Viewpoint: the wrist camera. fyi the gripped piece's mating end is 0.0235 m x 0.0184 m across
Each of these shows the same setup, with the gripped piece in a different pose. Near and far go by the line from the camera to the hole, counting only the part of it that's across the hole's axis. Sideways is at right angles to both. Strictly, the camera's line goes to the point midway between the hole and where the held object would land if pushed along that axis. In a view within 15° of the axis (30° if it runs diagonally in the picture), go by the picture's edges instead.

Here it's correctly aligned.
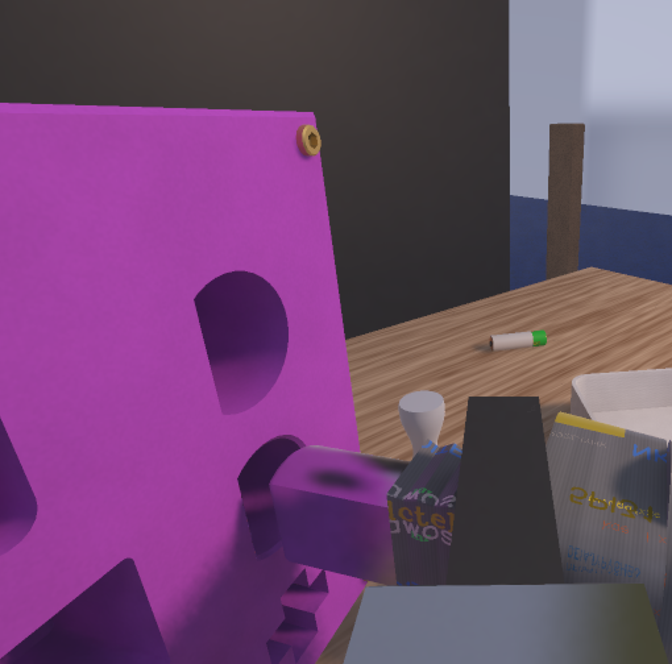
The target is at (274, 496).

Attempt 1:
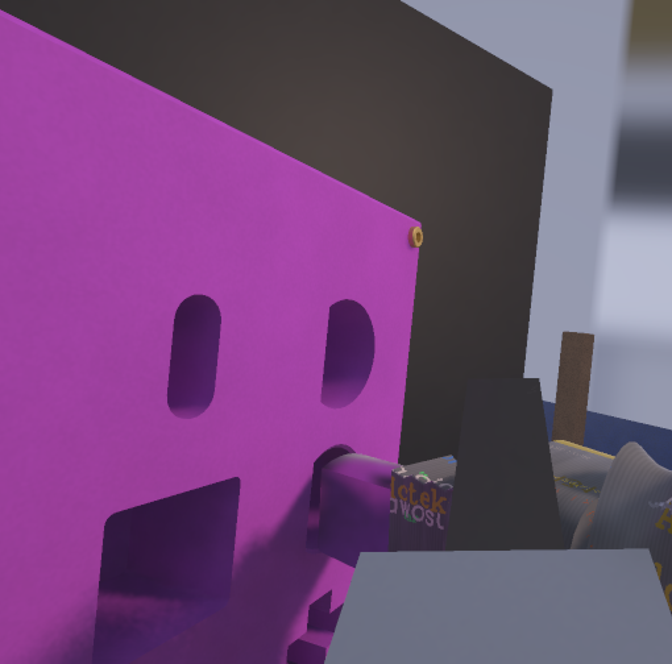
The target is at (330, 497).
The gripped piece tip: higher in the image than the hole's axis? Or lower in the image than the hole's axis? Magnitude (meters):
Lower, 0.0003 m
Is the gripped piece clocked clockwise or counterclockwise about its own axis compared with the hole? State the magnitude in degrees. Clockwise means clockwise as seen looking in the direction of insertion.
Counterclockwise, 1°

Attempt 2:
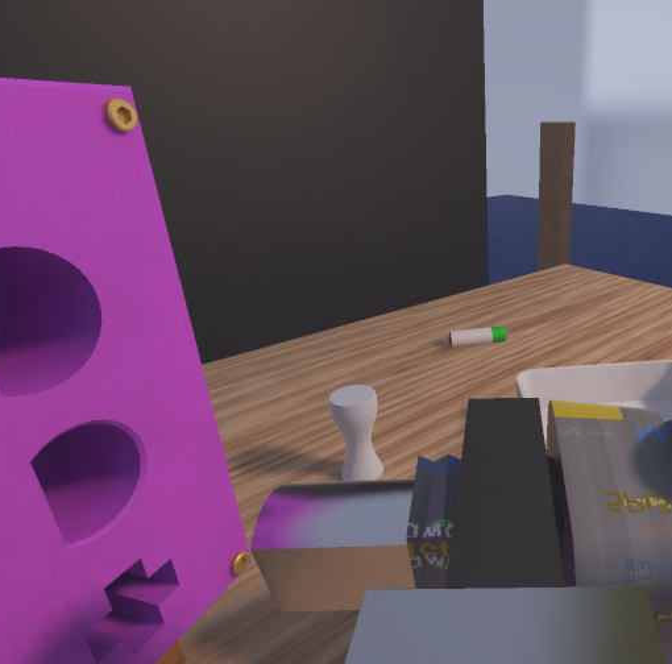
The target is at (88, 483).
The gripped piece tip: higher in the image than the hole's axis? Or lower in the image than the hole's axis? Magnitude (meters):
Lower, 0.0037 m
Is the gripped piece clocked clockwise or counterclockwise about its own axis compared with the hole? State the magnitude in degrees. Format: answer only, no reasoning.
Counterclockwise, 12°

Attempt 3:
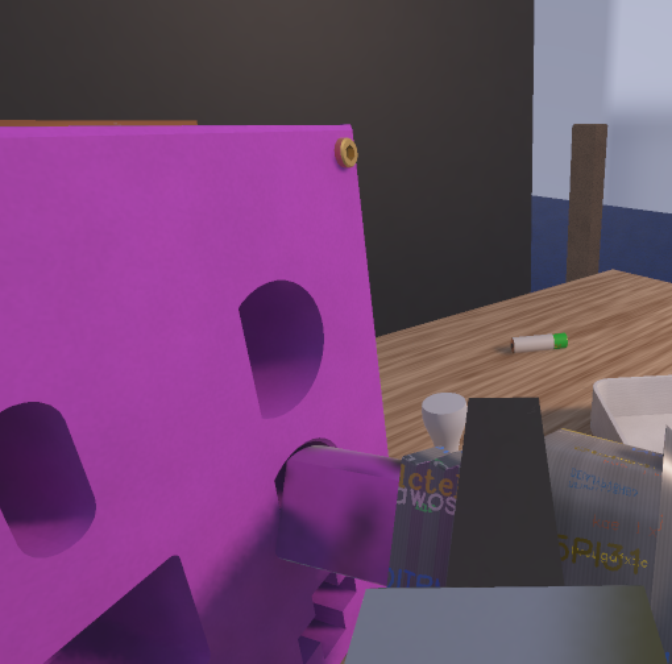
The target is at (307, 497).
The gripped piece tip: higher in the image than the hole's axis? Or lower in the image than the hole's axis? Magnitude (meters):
Lower, 0.0008 m
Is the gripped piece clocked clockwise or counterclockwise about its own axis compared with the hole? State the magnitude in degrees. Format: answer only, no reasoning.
Clockwise, 26°

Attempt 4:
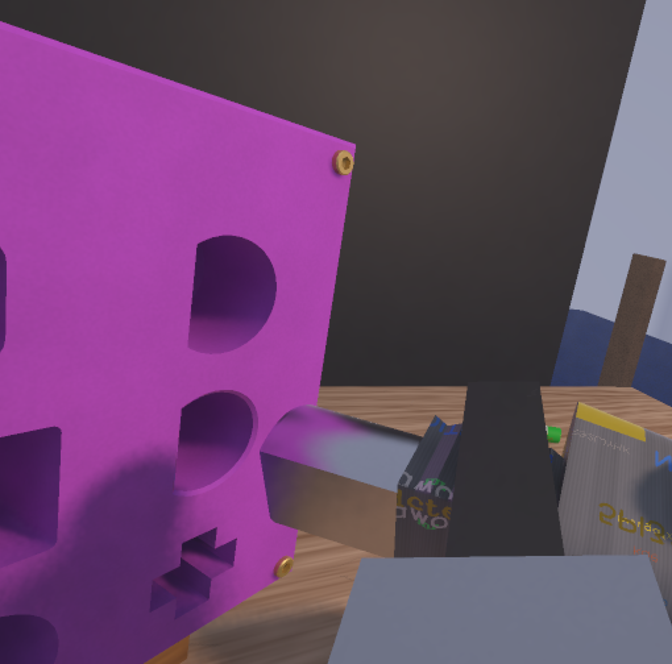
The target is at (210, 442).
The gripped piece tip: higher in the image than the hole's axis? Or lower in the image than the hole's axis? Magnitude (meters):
Higher, 0.0036 m
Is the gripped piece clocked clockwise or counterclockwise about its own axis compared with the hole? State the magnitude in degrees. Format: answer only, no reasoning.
Counterclockwise, 21°

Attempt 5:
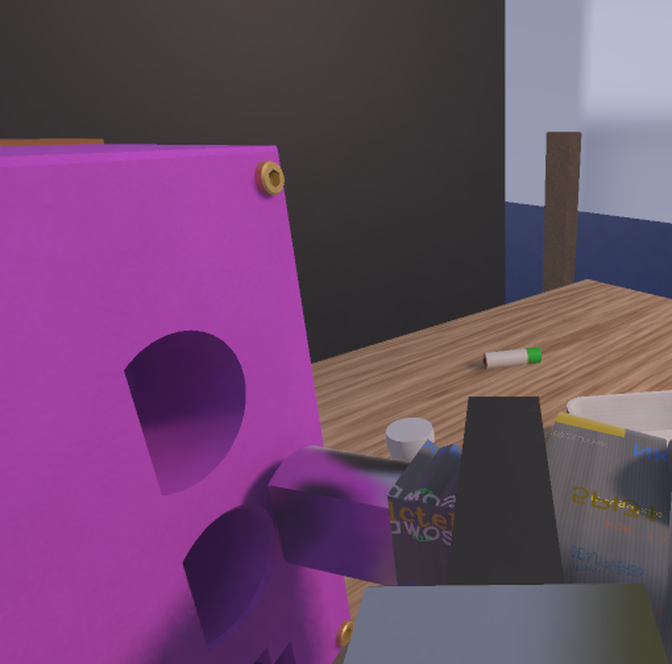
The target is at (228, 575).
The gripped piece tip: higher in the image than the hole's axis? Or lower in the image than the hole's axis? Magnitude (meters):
Higher, 0.0153 m
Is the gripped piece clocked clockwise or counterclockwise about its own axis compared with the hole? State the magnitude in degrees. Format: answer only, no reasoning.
Counterclockwise, 1°

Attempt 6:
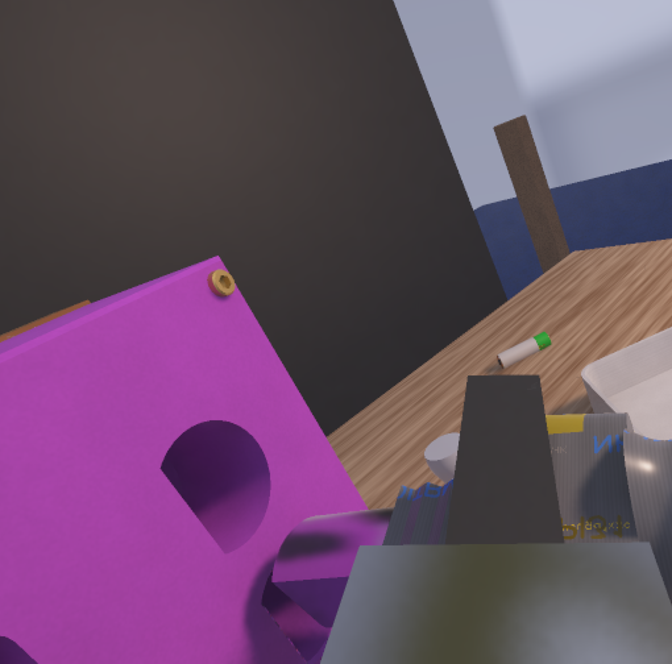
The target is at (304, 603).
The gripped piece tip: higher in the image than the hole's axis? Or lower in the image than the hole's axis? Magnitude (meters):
Higher, 0.0057 m
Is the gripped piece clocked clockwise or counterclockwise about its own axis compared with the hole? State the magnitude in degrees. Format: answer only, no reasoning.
Counterclockwise, 12°

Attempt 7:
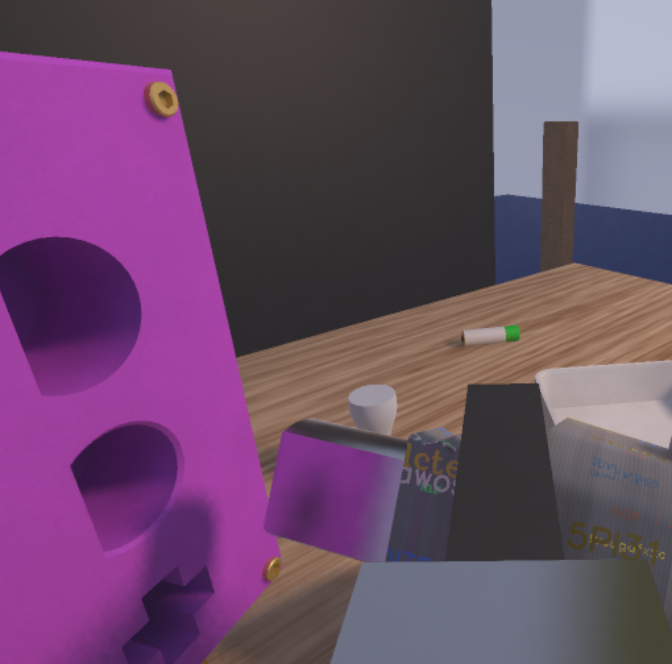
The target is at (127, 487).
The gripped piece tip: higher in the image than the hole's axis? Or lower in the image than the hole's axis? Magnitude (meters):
Higher, 0.0086 m
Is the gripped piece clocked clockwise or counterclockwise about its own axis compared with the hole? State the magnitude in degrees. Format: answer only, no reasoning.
Clockwise, 27°
